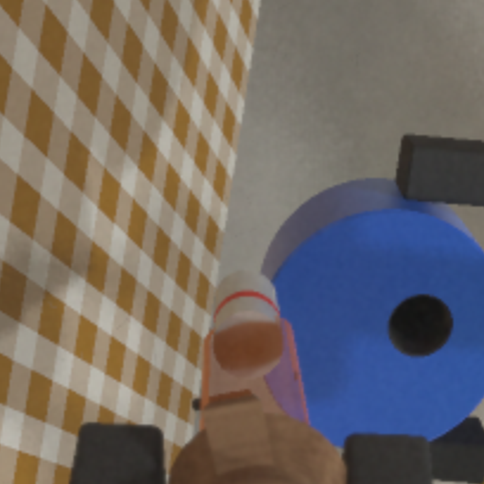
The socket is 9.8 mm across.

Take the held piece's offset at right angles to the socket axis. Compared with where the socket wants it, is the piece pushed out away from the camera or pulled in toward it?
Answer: Pulled in

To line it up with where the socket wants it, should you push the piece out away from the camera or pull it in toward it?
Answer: Push out

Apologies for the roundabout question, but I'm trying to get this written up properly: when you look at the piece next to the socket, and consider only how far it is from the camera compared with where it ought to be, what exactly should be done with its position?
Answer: Move it farther from the camera

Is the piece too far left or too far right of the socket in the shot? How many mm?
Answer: Left, 25.8 mm

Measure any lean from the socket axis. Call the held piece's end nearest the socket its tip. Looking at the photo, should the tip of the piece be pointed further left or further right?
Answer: It should be pointed further right.

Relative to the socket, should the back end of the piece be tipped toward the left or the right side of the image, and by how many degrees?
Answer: Toward the left side, 2.2 degrees

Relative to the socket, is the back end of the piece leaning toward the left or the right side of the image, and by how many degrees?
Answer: Toward the right side, 2.2 degrees
